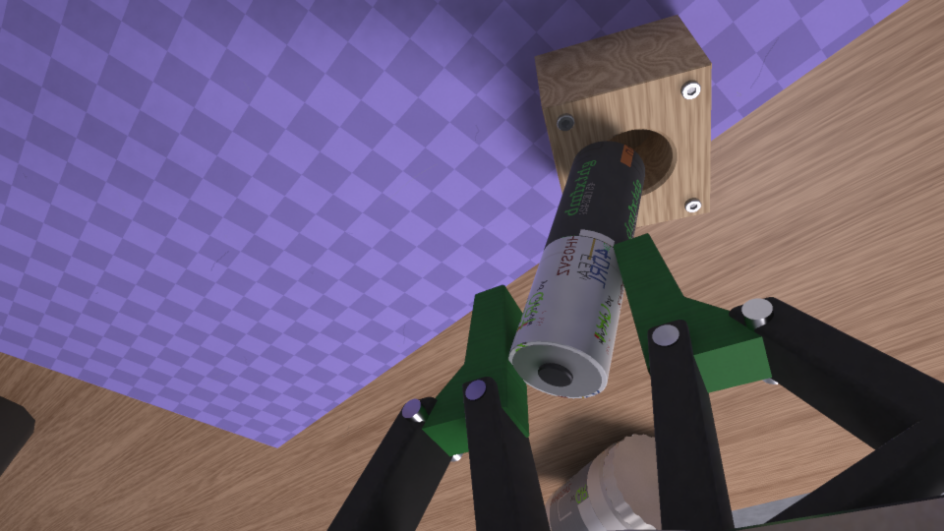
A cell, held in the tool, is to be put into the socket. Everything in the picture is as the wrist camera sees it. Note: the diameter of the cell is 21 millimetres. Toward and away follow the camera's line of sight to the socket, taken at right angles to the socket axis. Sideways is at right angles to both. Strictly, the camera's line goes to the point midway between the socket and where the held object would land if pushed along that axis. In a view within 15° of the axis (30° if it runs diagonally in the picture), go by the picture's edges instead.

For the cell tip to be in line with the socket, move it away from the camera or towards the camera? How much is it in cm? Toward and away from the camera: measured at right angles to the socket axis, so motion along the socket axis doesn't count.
0.43 cm away

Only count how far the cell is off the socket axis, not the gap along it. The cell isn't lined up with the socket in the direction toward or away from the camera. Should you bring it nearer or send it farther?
Farther

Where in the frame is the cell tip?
(607, 170)

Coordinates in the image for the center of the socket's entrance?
(633, 165)

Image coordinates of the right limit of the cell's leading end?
(644, 164)

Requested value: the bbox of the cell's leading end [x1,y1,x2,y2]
[572, 140, 645, 198]

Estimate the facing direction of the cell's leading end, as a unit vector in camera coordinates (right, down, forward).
[0.32, -0.72, 0.62]

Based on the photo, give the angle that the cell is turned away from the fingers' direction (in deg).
18.6

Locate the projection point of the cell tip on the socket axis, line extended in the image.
(636, 173)

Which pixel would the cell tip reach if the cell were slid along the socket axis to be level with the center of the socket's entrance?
(605, 162)
